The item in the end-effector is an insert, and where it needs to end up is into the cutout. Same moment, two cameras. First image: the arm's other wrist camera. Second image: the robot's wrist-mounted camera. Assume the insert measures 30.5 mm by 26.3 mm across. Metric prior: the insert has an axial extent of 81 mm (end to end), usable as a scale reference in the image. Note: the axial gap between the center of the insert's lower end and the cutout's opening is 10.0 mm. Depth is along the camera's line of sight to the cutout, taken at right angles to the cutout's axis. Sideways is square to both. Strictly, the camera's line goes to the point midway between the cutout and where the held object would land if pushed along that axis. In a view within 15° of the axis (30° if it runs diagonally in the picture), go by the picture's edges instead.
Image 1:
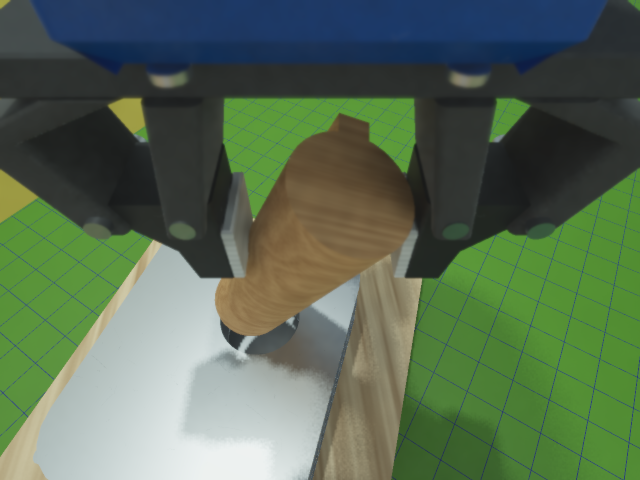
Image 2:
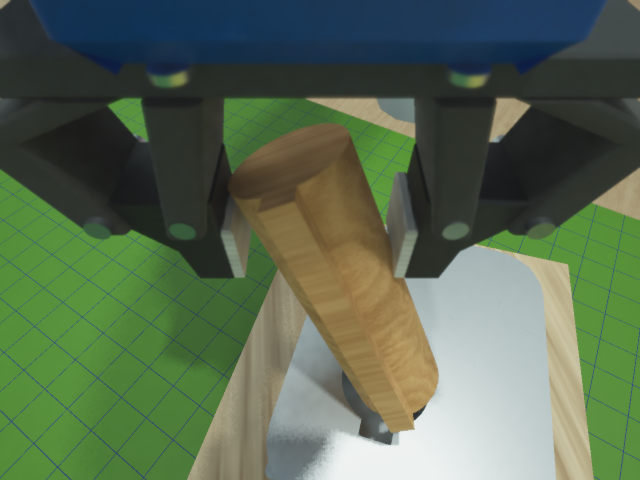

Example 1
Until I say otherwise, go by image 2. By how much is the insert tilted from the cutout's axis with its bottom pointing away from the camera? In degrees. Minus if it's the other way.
-1
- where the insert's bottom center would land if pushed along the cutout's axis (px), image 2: [391, 386]
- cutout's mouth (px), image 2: [385, 380]
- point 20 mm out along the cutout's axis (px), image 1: [252, 289]
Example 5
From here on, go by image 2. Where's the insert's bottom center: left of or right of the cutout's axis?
right
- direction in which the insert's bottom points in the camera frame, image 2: [0.38, 0.73, 0.57]
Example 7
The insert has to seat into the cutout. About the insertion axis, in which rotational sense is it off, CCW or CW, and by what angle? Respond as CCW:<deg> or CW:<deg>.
CCW:16
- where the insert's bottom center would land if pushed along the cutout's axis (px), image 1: [255, 312]
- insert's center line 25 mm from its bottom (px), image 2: [372, 328]
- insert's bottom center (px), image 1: [252, 299]
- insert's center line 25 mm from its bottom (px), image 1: [270, 279]
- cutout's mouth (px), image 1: [260, 316]
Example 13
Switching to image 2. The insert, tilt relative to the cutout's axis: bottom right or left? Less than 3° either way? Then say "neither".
right
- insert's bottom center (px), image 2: [396, 376]
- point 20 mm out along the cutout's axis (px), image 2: [394, 358]
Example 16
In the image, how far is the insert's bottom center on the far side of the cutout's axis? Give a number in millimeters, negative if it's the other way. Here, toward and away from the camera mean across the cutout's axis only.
-0.7
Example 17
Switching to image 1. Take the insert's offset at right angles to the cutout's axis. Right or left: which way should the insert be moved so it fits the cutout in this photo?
right
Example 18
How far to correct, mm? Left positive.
-1.2 mm
